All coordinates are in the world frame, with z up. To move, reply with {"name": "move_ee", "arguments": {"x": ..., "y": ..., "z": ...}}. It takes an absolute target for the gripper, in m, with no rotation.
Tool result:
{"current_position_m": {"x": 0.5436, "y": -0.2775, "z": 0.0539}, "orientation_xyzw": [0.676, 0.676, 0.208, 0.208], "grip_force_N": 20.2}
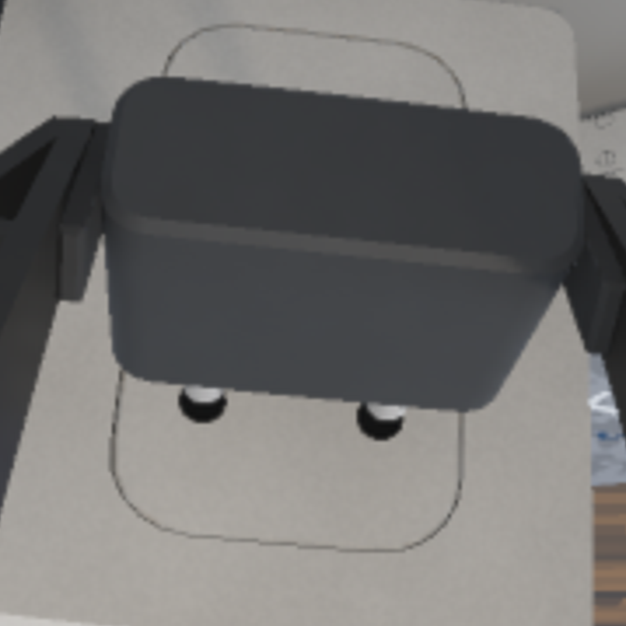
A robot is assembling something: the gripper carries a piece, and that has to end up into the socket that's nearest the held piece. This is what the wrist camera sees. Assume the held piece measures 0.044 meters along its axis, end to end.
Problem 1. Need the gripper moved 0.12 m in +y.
{"name": "move_ee", "arguments": {"x": 0.5436, "y": -0.1575, "z": 0.0539}}
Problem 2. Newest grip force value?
20.2 N
